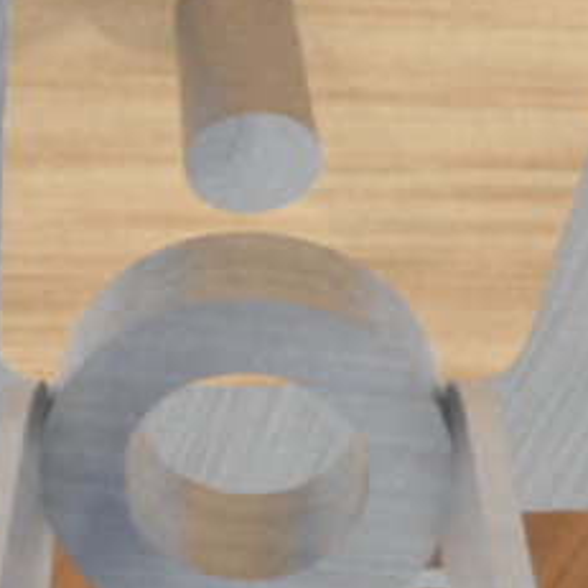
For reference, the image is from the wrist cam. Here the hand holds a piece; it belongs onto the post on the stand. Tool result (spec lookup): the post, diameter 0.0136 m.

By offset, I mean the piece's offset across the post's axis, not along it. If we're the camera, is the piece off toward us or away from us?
toward us

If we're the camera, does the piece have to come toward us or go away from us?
away from us

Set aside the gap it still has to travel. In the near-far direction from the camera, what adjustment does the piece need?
Move it farther from the camera.

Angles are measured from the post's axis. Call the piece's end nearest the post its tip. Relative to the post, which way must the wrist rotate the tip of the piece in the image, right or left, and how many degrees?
Left, 4.9 degrees

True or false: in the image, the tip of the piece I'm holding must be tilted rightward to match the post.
False

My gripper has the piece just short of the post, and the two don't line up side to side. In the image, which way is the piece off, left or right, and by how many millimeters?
Left, 2.7 mm

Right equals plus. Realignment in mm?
2.7 mm

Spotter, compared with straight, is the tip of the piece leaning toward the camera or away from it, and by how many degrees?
Away from the camera, 16.5°
